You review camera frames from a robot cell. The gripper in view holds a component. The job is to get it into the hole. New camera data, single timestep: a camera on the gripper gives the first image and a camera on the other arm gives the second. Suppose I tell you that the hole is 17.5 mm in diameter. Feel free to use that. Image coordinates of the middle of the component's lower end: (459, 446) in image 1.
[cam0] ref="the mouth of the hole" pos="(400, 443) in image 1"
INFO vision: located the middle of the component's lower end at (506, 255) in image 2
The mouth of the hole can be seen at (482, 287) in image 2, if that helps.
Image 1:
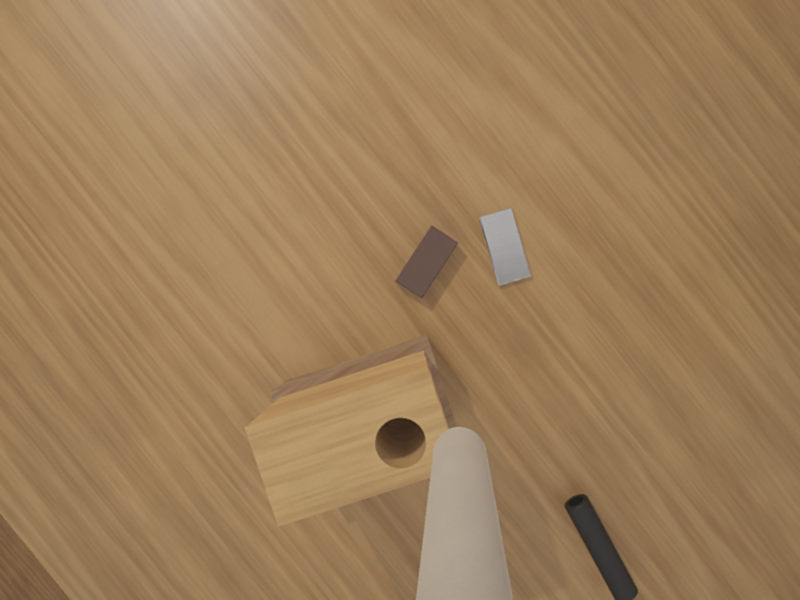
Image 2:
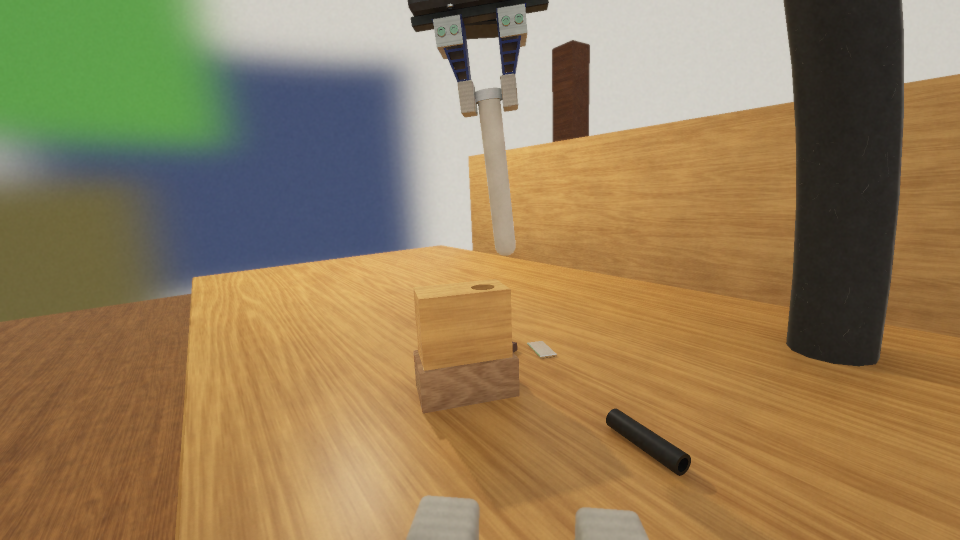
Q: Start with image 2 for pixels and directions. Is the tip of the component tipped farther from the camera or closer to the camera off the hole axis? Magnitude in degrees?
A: 2 deg farther
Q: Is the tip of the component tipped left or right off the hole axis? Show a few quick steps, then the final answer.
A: Tip at (506, 255)
50 mm back along its center line: (498, 186)
If it were straight, that would be at (504, 186)
The difference has a component of 5.8 px left
At about 1.41 px/mm, that's 5.8 / 1.41 = 4.1 mm
Its rear end leans asin(4.1 / 50) = 5° that way, so its tip points right
=> right
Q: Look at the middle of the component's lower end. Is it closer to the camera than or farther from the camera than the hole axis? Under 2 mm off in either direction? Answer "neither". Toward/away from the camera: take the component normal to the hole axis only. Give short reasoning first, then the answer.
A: Image 2: tip at (506, 255), hole at (482, 287)
Image 1: tip at (459, 446), hole at (400, 443)
Let g be the gap along the axis, d the offset away from image 2's camera, and s the offset to the right in image 2
s ≈ 18.1 mm
In image 2 it looks 22.4 mm out along the axis: 0.97 g + 0.24 d - 0.01 s = 22.4
In image 1 it looks -0.1 mm out along the axis: 0.27 g - 0.96 d - 0.08 s = -0.1
Solving: g = 22.1 mm, d = 4.8 mm
=> farther
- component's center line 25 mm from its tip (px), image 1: (460, 476)
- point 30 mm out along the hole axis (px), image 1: (399, 472)
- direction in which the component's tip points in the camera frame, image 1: [0.09, -0.06, 0.99]
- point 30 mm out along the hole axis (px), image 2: (481, 246)
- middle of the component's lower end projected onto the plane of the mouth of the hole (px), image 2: (507, 284)
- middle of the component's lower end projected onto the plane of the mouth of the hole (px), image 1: (453, 427)
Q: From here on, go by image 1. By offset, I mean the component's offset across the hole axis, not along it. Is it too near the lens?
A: Yes
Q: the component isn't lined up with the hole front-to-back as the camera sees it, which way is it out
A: forward, toward the camera
